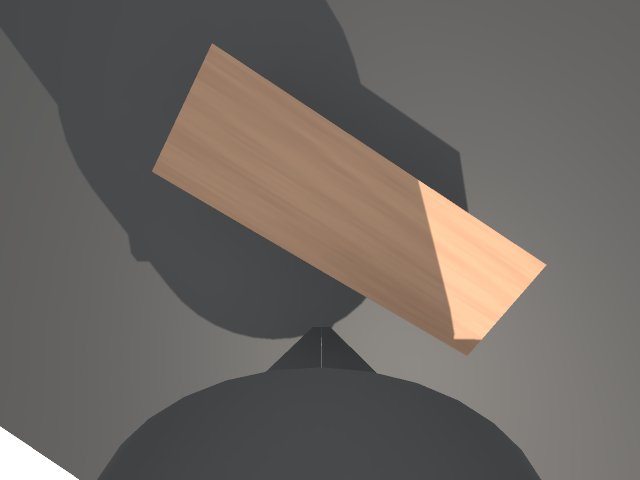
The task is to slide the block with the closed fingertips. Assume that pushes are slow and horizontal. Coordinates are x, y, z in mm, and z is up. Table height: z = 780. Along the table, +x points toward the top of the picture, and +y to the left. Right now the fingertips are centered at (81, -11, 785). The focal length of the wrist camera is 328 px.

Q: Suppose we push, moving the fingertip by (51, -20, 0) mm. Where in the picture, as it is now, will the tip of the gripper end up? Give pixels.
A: (380, 205)

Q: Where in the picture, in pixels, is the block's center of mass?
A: (349, 204)

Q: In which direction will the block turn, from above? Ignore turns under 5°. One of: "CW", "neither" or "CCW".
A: CCW

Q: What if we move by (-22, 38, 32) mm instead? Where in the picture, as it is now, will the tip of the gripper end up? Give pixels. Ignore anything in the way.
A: (197, 457)
